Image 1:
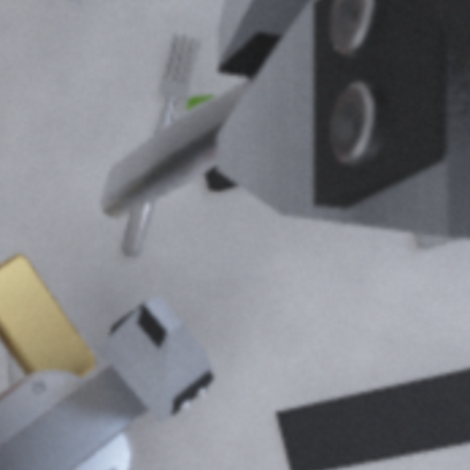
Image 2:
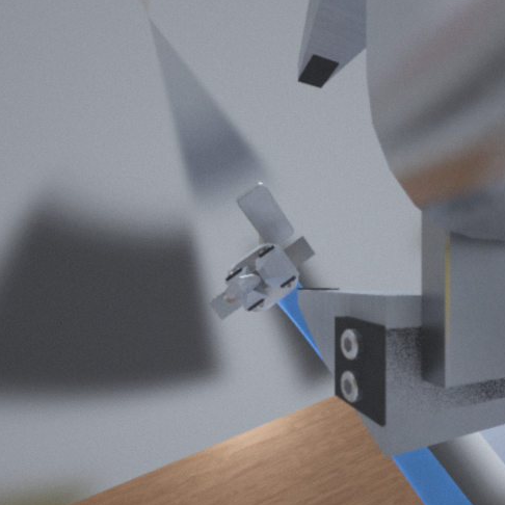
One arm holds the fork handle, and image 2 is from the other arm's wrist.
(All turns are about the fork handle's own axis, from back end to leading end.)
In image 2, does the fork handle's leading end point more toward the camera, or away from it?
Toward
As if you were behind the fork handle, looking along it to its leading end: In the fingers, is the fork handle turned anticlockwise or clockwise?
Clockwise
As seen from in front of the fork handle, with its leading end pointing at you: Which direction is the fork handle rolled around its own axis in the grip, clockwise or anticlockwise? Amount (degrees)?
17° anticlockwise
